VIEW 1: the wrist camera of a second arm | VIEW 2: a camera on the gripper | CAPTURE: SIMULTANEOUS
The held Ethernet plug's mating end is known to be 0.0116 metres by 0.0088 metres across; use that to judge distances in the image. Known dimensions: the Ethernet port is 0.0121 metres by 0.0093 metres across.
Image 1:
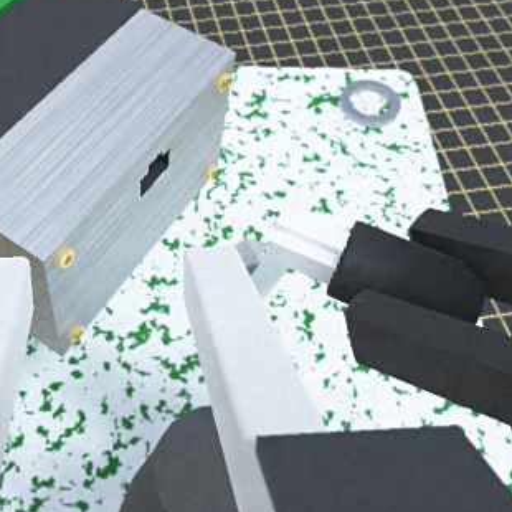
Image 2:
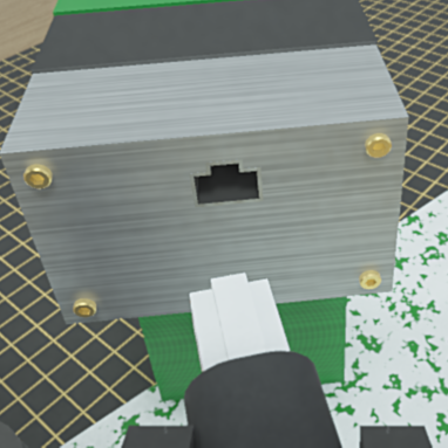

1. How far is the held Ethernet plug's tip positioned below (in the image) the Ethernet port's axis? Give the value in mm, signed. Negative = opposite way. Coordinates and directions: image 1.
-2.3

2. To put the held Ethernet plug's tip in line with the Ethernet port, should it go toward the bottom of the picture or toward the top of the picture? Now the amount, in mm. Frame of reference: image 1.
2.3 mm down

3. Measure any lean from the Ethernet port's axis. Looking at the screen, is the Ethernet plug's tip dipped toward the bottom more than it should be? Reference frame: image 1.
Yes

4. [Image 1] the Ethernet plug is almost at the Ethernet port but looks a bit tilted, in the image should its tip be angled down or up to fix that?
its tip should be angled up.

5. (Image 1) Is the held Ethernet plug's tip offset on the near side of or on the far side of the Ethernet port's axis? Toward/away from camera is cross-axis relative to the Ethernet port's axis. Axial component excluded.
Near side

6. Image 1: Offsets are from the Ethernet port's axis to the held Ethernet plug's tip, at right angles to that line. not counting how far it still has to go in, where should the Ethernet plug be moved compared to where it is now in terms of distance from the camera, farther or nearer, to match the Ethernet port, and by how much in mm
farther, 3.7 mm

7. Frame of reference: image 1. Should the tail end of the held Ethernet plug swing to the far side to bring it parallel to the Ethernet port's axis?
No

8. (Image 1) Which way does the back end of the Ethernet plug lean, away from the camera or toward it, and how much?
Away from the camera, 5.9 degrees.

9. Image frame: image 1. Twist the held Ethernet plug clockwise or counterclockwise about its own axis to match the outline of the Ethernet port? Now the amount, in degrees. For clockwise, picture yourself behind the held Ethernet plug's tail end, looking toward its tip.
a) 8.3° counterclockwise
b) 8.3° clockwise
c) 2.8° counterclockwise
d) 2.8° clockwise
c

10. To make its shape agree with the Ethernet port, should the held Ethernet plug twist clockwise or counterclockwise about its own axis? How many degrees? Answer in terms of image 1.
2.8° counterclockwise
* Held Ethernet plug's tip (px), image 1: (274, 228)
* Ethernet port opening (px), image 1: (155, 172)
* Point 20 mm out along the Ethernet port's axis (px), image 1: (226, 213)
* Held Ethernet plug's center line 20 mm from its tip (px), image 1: (363, 266)
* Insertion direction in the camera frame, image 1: [-0.80, -0.47, 0.36]
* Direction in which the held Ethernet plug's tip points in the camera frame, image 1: [-0.88, -0.38, 0.27]
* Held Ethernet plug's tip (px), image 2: (229, 299)
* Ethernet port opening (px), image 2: (227, 187)
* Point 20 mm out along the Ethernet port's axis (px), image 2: (230, 262)
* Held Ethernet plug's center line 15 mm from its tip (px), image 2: (250, 385)
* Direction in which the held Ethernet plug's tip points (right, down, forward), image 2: [-0.24, -0.61, 0.76]
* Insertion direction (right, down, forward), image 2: [-0.09, -0.61, 0.79]
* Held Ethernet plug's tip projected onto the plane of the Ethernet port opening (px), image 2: (224, 170)
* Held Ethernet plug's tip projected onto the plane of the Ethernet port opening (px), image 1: (155, 162)

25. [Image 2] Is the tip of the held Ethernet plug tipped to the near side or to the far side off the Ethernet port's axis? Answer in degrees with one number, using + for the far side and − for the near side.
-0.6
